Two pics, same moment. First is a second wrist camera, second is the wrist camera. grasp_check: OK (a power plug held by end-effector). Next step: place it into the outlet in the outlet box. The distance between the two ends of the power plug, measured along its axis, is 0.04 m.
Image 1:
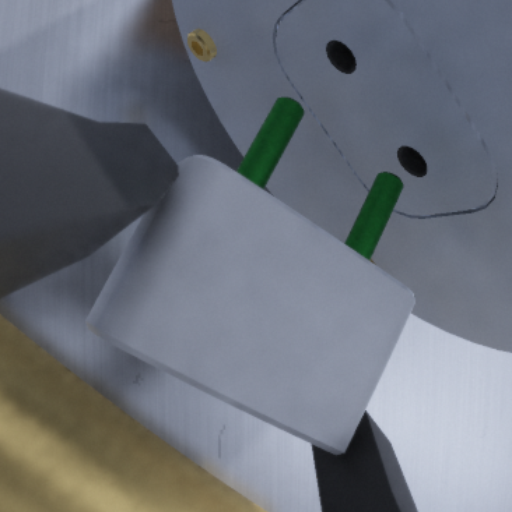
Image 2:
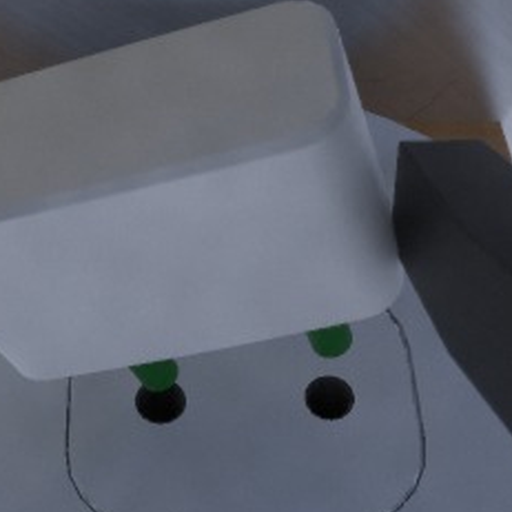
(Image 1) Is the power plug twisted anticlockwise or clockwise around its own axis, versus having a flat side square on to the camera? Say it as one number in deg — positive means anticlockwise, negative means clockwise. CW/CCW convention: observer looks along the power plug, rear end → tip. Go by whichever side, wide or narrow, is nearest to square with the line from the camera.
-22

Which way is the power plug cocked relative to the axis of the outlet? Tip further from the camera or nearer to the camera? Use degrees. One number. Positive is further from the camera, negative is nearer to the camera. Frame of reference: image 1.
-5

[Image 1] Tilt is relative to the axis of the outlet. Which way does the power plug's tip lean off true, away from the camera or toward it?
Toward

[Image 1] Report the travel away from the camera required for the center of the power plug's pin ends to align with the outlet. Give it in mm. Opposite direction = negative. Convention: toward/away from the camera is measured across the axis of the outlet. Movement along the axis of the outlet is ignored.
-1.1

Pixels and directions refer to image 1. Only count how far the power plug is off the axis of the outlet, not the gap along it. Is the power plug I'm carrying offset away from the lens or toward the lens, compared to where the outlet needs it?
It's offset away from the lens.

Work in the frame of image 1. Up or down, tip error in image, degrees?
Up 20°

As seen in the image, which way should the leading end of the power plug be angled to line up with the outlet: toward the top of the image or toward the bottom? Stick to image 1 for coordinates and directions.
bottom
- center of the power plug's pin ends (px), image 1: (343, 142)
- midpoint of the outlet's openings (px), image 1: (377, 109)
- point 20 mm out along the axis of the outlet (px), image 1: (285, 188)
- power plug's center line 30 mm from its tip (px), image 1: (248, 329)
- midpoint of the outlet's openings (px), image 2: (245, 400)
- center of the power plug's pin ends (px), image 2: (245, 359)
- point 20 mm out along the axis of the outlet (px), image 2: (263, 306)
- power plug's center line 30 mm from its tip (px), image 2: (142, 191)
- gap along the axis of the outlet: 7.6 mm
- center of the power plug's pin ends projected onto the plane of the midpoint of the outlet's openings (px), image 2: (240, 392)
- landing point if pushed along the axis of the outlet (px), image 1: (375, 114)

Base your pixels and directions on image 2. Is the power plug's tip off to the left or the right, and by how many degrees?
The right, 21°
